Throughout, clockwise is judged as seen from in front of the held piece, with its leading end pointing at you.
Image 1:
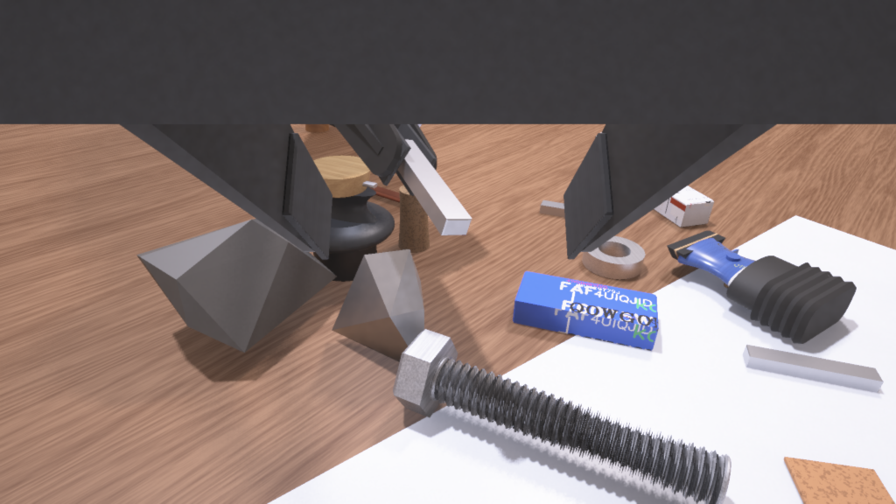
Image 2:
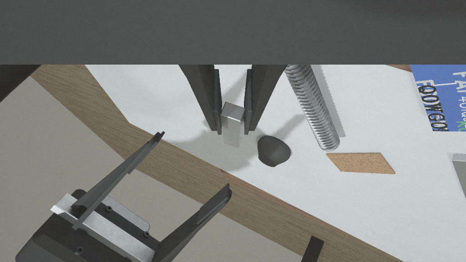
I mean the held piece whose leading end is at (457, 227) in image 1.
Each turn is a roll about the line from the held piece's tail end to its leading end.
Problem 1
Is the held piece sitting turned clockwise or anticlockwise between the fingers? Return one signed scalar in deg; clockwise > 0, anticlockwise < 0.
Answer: -20
